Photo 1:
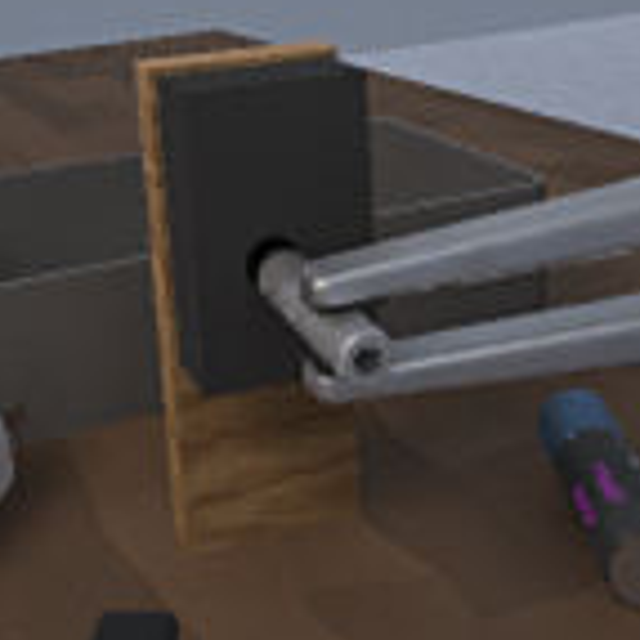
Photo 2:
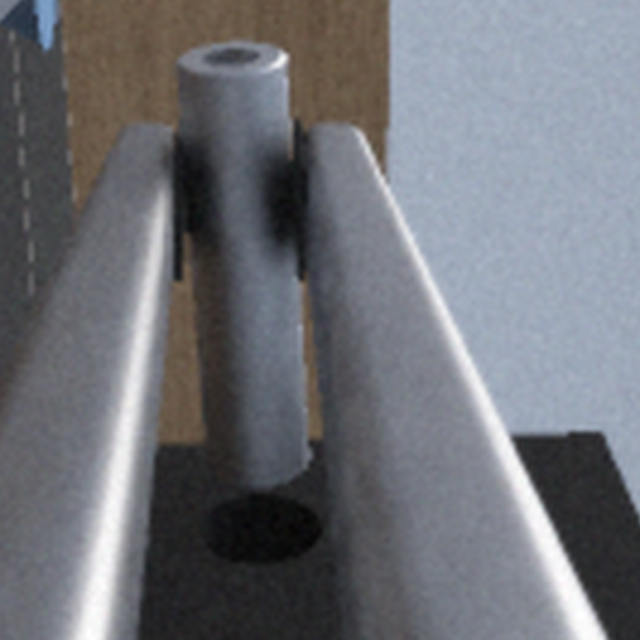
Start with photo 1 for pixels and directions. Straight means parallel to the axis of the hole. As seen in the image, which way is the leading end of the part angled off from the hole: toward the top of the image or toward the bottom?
top
